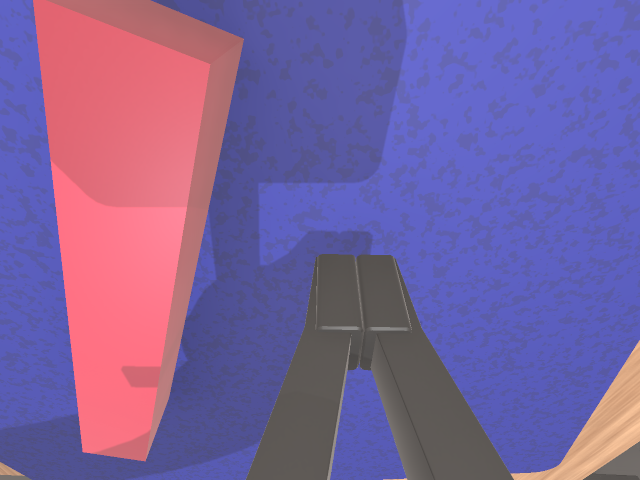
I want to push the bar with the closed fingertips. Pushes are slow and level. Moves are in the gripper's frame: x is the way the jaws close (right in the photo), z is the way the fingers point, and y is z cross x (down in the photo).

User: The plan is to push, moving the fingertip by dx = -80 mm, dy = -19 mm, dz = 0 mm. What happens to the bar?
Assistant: It slides, and turns counterclockwise by about 25° (seen from above).

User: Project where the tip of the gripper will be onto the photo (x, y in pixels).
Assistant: (54, 217)

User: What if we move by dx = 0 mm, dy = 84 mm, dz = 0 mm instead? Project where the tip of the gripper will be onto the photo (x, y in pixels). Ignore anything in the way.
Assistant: (340, 414)

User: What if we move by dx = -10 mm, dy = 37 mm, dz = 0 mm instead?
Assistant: (317, 350)
